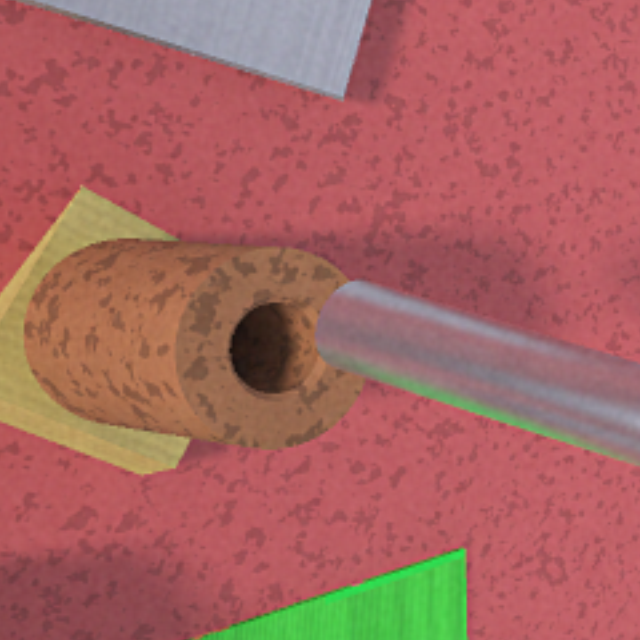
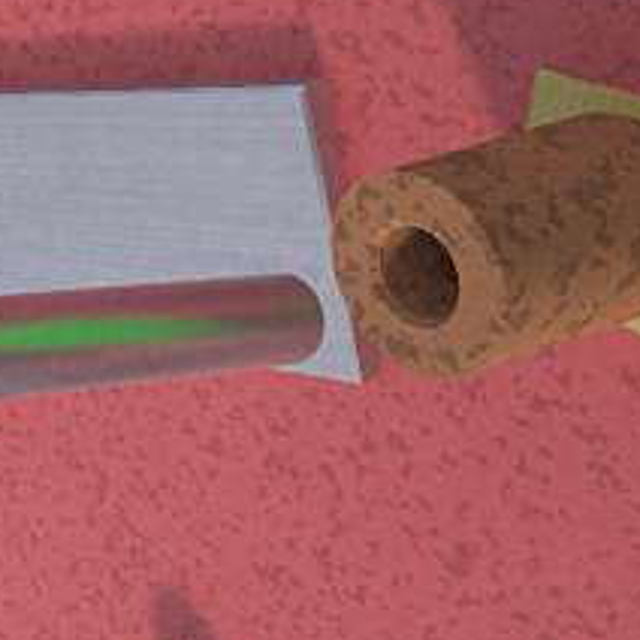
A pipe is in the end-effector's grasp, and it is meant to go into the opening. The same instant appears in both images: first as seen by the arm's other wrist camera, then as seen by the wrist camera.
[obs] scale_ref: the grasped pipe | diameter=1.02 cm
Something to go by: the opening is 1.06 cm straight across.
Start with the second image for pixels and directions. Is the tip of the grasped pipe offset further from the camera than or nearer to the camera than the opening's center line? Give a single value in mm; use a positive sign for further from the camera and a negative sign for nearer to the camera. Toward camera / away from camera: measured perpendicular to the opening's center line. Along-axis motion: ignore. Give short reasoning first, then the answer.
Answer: The second image: tip at (283, 318), opening at (412, 274)
The first image: tip at (353, 324), opening at (280, 348)
Let g be the gap along the axis, d the offset away from the second image's camera, and s the offset downward in the second image
s ≈ 0.4 mm
In the second image it looks 13.4 mm out along the axis: 0.75 g + 0.66 d = 13.4
In the first image it looks -3.5 mm across the axis (down is positive): -0.93 d + 0.36 s = -3.5
Solving: g = 14.4 mm, d = 3.9 mm
Answer: 3.9
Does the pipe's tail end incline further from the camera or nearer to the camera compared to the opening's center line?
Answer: Nearer
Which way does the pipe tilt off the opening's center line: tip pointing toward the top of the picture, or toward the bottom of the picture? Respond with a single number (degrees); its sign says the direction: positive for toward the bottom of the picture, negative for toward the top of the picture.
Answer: 8
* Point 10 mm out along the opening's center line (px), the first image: (337, 354)
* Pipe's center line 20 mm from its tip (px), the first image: (505, 372)
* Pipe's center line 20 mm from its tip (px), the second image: (148, 332)
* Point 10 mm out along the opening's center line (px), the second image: (338, 297)
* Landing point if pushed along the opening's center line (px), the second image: (389, 285)
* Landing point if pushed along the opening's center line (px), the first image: (269, 316)
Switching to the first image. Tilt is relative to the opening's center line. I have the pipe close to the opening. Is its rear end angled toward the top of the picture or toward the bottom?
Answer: Bottom
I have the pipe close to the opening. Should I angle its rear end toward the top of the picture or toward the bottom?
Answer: Top
